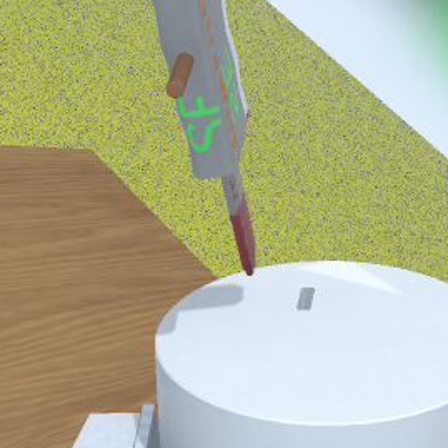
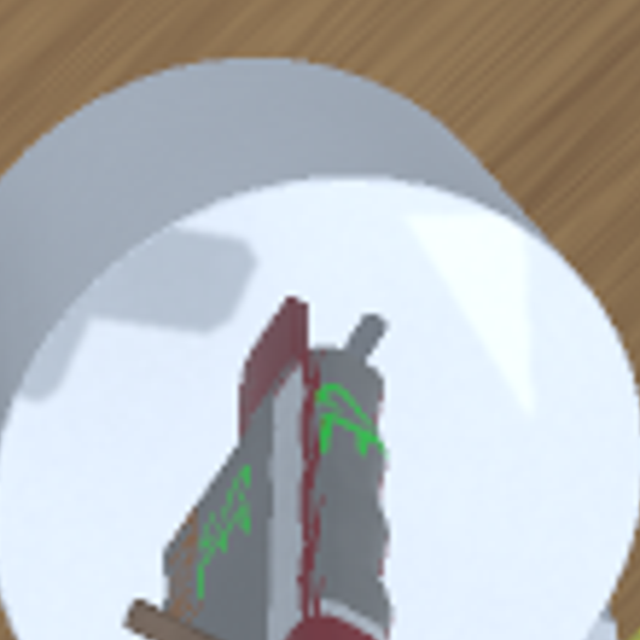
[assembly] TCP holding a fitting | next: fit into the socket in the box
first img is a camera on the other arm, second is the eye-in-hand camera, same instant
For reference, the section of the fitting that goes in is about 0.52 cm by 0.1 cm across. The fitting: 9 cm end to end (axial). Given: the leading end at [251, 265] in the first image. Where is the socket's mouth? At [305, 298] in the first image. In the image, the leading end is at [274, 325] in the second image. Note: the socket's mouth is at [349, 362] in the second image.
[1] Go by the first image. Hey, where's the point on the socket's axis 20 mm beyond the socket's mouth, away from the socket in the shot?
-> [305, 116]

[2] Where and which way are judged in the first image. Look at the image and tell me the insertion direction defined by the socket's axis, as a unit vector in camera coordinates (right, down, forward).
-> [-0.01, 0.94, 0.34]

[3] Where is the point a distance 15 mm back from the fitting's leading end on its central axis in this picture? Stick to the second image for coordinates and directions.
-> [271, 474]

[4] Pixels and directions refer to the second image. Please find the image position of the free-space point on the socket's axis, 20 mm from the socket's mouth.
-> [455, 519]

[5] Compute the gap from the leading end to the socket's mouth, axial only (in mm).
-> 3.3

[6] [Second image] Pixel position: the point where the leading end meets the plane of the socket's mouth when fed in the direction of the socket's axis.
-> [259, 302]

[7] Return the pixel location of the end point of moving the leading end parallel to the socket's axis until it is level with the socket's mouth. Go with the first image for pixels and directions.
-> [252, 294]

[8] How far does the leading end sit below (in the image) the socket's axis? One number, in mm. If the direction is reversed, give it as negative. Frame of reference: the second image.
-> -3.7

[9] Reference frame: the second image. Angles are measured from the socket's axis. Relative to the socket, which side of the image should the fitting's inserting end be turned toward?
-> Left

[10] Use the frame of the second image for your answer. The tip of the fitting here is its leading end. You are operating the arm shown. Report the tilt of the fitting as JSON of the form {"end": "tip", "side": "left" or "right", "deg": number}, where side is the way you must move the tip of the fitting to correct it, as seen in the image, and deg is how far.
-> {"end": "tip", "side": "left", "deg": 14}

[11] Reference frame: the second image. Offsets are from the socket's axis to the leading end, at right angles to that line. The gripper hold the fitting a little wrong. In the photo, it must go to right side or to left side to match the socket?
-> Right side

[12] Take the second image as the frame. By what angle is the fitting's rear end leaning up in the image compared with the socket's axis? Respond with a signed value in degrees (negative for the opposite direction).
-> -5

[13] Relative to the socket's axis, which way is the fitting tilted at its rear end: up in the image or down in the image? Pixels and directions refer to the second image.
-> Down

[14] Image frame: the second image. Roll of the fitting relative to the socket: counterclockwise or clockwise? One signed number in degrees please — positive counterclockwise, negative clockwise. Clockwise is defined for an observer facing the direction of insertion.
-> 2

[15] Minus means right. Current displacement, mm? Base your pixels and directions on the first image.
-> 5.7 mm

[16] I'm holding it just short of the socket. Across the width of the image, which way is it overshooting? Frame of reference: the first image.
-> To the left.
